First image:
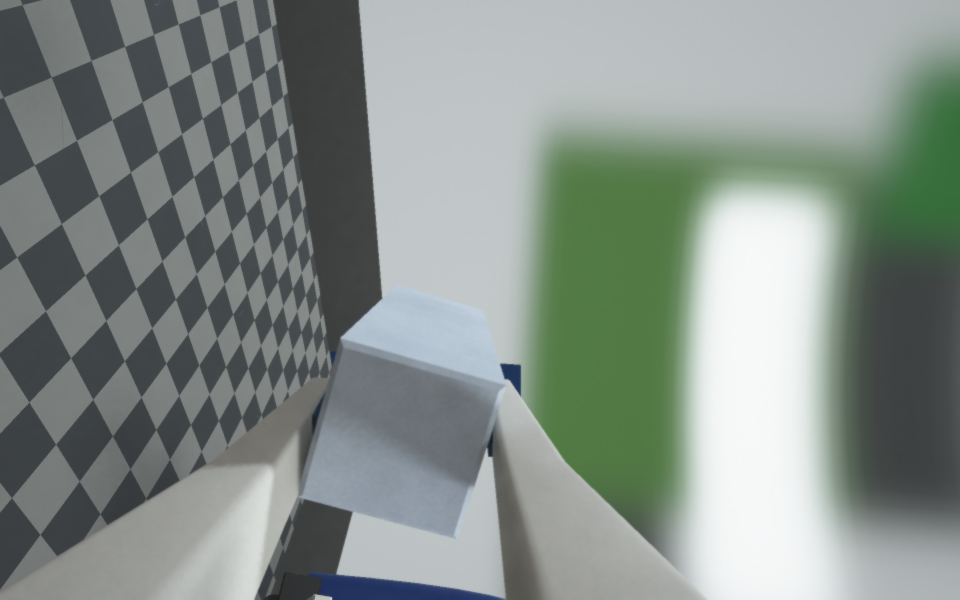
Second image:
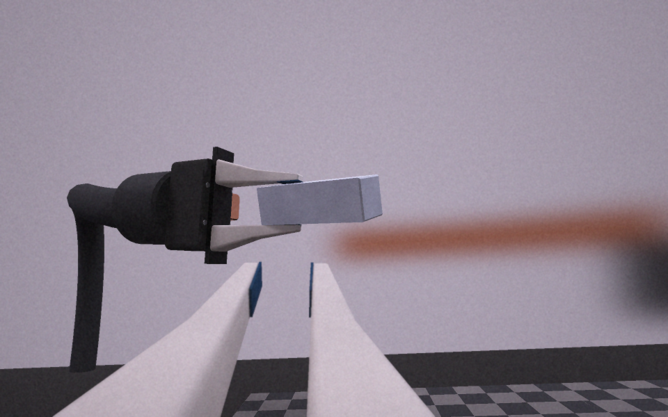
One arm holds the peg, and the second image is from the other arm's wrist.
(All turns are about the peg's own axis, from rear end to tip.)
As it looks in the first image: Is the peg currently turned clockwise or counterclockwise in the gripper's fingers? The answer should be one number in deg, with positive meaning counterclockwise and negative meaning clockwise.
-15.7
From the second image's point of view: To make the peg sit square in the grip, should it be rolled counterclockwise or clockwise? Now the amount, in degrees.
Clockwise, 15.7 degrees
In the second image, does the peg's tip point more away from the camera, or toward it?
Toward
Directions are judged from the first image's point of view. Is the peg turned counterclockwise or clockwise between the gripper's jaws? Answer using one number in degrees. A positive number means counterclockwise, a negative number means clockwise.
-15.7
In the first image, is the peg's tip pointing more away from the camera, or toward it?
Away
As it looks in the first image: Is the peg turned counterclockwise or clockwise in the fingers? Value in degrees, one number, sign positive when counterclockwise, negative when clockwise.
-15.7
